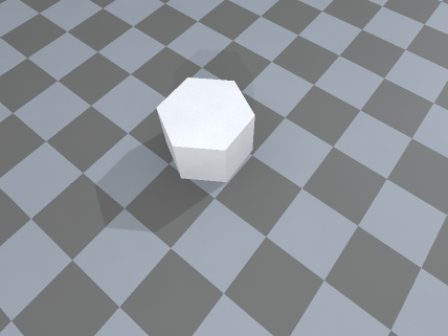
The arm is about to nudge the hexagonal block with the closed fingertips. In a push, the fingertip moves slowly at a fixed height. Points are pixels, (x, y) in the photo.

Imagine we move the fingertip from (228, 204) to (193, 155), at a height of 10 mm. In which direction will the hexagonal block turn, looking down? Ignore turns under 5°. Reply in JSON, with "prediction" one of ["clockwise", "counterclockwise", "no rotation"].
{"prediction": "clockwise"}

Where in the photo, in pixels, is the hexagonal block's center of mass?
(207, 130)

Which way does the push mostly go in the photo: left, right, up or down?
up
